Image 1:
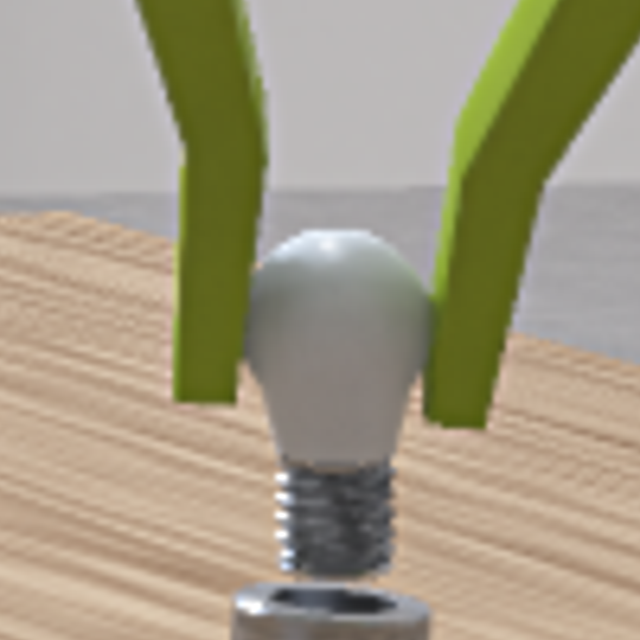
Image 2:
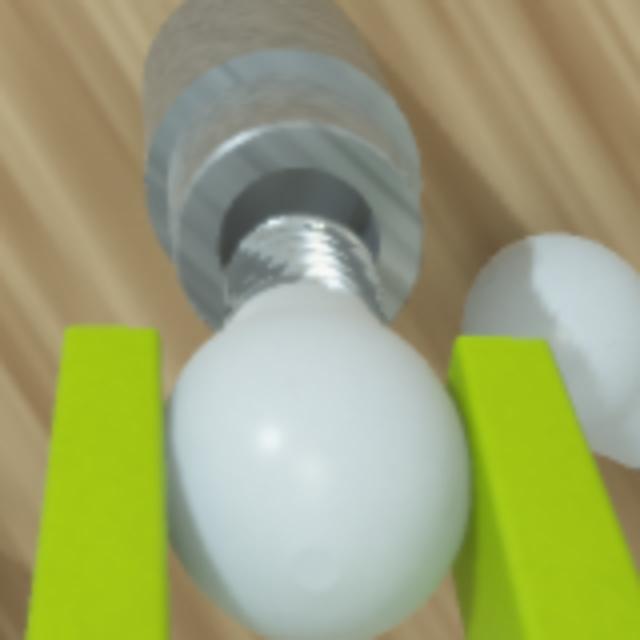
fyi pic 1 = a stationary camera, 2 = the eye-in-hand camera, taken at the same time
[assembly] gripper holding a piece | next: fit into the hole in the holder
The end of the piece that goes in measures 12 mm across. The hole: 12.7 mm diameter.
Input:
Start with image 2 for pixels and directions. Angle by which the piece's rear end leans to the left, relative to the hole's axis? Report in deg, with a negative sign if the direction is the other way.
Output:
5

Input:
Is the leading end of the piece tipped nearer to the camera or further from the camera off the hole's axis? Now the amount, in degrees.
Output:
0°

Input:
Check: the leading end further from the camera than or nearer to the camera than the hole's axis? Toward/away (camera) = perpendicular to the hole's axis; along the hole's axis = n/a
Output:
further

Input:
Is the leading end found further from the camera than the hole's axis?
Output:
yes

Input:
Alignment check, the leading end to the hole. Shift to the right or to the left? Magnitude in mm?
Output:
right, 0.5 mm
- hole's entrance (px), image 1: (333,600)
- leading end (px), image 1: (336,569)
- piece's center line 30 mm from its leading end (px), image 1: (335,271)
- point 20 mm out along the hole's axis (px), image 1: (349,402)
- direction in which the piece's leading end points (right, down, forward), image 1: [0.01, 0.98, 0.20]
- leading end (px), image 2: (302,284)
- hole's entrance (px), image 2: (299,245)
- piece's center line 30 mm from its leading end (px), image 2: (313,523)
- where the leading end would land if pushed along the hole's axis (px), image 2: (297,265)
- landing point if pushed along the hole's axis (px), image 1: (334,604)
